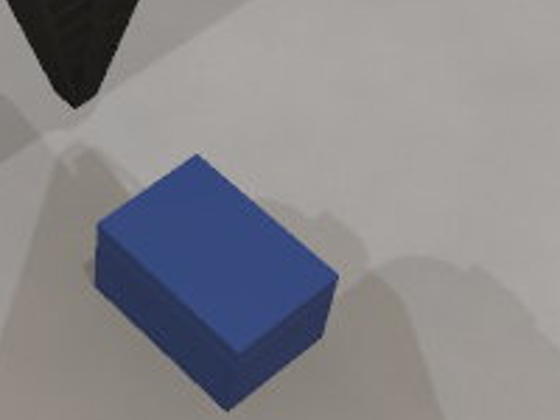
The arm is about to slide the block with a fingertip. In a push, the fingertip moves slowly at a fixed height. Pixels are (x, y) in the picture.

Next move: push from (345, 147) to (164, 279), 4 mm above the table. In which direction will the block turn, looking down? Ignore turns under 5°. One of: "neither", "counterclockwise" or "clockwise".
counterclockwise
